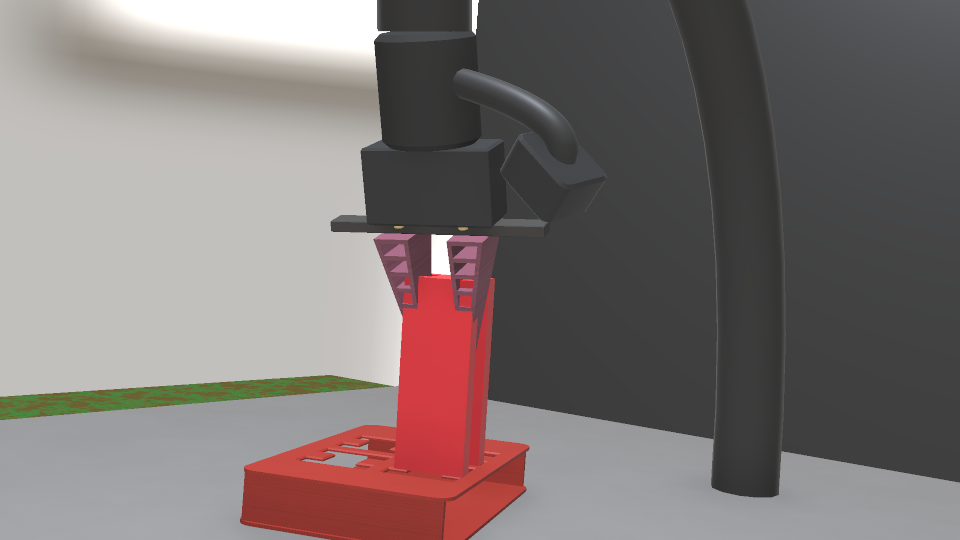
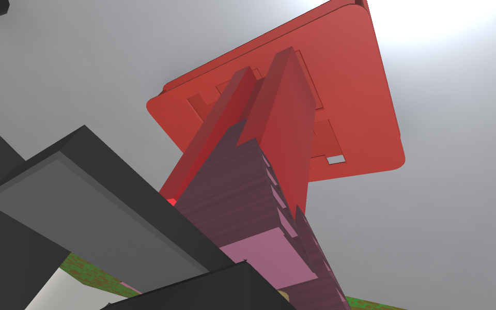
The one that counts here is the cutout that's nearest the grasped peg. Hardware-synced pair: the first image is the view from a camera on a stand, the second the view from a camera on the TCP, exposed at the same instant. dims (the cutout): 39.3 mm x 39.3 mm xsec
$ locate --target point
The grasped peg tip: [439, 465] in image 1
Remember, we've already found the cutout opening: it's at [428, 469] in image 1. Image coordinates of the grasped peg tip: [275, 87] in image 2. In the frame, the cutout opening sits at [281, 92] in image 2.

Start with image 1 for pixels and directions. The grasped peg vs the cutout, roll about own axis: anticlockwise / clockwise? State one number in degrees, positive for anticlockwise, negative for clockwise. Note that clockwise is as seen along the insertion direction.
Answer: -1
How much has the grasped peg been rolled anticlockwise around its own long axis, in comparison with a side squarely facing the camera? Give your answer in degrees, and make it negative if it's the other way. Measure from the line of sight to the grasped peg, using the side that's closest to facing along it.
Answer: -19
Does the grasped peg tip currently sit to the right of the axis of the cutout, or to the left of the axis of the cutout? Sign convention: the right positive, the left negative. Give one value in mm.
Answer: 5.7
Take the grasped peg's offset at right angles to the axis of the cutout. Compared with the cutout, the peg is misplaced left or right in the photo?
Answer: Right
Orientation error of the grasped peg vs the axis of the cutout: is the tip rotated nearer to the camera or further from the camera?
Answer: further
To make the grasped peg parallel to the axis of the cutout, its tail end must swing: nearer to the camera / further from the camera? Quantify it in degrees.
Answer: further, 2°
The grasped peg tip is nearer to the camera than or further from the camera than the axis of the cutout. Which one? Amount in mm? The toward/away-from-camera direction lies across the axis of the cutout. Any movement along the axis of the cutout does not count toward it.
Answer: nearer, 1.4 mm
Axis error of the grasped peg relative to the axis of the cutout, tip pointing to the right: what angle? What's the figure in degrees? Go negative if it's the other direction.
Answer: 1
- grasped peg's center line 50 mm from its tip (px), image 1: [445, 372]
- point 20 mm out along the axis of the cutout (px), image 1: [431, 432]
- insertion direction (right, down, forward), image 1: [-0.08, 1.00, 0.01]
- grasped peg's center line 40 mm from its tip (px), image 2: [262, 125]
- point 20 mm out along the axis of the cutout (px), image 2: [275, 109]
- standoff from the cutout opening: 3.1 mm
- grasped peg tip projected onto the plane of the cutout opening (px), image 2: [277, 84]
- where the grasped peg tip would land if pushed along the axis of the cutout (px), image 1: [439, 470]
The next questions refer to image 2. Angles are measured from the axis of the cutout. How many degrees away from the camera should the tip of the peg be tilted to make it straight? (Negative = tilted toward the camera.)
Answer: -2°
